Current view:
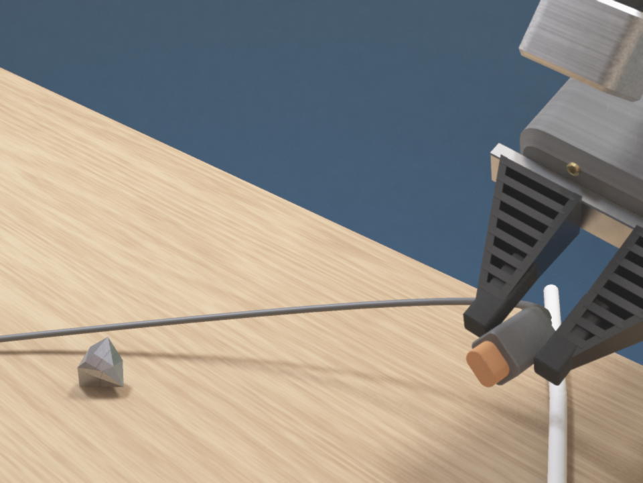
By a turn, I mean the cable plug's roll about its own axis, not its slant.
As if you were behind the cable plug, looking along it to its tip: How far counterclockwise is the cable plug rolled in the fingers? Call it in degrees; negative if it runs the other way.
+30.0
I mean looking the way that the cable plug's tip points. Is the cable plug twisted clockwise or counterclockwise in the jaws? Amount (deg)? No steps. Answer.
30.0 degrees counterclockwise
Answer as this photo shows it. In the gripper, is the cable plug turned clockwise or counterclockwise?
Clockwise
